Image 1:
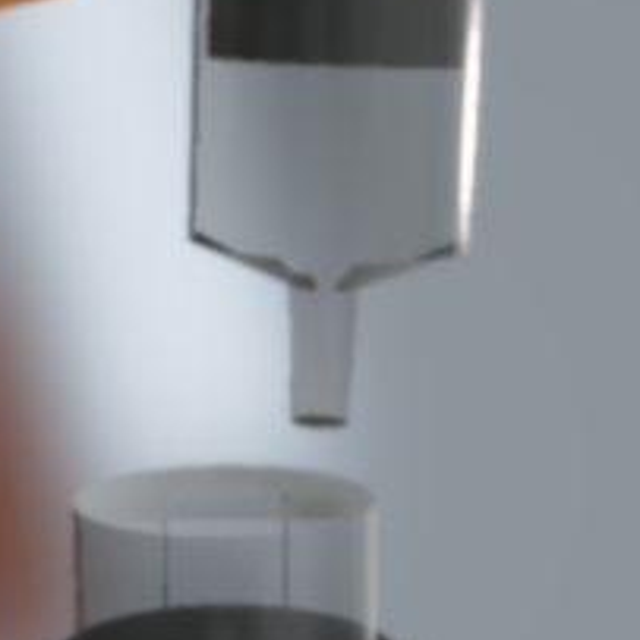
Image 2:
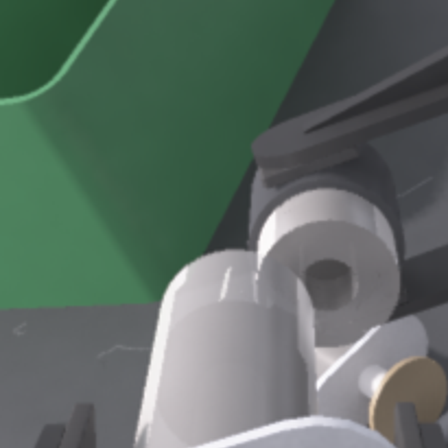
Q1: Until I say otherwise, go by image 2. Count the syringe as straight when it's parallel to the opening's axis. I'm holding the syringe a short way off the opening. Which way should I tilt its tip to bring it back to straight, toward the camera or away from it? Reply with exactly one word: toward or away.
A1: toward
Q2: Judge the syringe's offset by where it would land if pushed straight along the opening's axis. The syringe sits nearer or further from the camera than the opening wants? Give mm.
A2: Nearer, 2.6 mm.
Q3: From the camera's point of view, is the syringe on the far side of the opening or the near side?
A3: The near side
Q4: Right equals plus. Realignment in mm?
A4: 11.9 mm
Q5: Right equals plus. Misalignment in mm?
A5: -11.9 mm
